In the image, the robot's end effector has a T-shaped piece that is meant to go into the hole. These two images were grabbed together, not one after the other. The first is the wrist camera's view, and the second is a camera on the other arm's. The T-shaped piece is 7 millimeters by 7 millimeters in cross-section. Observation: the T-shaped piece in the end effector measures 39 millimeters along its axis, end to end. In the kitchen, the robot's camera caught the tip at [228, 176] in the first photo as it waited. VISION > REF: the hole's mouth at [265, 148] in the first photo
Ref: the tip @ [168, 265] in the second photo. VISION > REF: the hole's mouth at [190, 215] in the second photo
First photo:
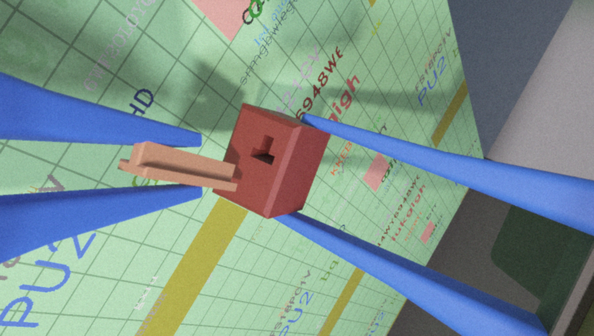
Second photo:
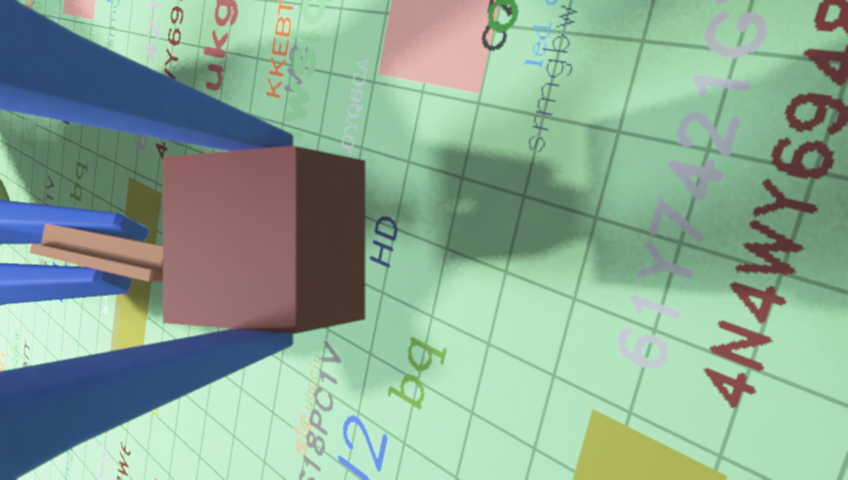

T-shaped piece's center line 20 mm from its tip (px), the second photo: [102, 251]
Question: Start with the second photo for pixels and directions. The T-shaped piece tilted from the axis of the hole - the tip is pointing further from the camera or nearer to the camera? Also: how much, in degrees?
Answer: 1° nearer
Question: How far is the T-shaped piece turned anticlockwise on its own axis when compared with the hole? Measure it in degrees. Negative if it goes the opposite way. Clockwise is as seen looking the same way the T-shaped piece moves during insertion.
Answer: 7
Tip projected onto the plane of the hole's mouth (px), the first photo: [245, 175]
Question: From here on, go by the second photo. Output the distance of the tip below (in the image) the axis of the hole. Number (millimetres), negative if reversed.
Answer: 9.7
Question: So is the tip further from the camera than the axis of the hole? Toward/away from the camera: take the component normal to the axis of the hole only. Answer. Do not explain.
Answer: Yes
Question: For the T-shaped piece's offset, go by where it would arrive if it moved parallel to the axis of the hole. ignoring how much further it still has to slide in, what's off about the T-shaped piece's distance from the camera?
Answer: it's too far
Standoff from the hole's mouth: 9.5 mm
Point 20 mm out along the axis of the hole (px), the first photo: [230, 146]
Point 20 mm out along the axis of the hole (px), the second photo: [118, 216]
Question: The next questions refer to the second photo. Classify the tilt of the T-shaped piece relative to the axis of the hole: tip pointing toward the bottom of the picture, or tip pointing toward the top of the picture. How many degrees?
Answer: 8° down
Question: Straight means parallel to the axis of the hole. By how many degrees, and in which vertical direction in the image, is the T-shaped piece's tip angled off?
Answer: 8° down
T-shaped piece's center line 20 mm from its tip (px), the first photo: [189, 167]
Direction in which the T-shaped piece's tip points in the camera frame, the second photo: [0.88, 0.13, -0.46]
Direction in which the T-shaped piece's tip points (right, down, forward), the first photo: [0.33, 0.12, 0.94]
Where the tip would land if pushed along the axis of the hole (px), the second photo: [203, 266]
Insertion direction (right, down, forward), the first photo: [0.37, -0.01, 0.93]
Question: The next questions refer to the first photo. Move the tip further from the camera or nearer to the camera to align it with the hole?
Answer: Nearer
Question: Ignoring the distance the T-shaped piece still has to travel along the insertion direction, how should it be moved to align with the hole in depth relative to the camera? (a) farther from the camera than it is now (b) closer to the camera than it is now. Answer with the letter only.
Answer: b
